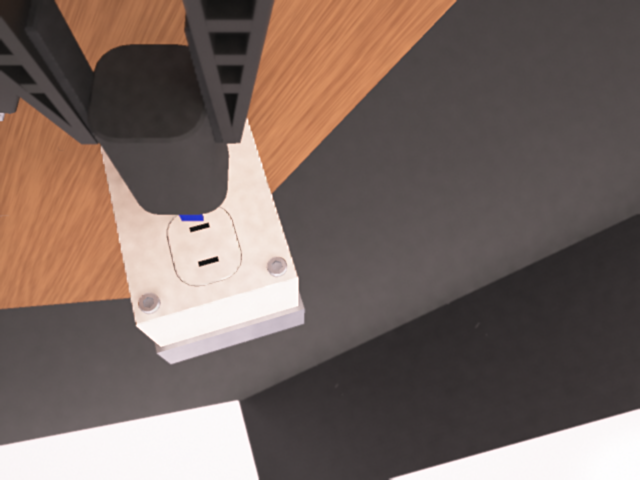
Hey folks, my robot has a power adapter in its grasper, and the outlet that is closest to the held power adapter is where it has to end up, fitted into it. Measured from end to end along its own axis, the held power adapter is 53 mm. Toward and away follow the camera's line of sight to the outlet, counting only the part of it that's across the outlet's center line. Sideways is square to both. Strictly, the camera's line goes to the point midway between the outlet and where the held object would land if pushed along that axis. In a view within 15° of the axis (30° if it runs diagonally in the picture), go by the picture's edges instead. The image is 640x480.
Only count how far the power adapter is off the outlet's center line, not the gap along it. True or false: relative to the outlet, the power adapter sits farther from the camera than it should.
True
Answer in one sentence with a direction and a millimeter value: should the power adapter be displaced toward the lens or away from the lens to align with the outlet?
It should be displaced 4 mm toward the lens.
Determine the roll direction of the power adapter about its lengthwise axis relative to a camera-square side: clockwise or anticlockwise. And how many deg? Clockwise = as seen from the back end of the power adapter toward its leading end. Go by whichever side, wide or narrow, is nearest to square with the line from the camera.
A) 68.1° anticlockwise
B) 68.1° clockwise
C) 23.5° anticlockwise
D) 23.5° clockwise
D
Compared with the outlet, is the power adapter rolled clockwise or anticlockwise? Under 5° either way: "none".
Clockwise
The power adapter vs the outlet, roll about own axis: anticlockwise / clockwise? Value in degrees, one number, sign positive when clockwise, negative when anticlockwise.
16.4
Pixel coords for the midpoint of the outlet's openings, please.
(204, 244)
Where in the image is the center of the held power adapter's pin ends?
(194, 199)
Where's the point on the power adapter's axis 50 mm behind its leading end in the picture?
(151, 97)
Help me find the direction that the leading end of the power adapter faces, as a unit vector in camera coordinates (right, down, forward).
[-0.03, 0.37, 0.93]
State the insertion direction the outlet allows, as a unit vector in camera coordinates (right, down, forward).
[-0.04, 0.37, 0.93]
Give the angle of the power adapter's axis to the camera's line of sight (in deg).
27.7°
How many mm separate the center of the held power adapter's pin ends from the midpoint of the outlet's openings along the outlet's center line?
24 mm
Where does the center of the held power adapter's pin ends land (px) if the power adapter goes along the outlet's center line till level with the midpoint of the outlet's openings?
(207, 231)
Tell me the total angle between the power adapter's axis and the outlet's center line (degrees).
0.5°
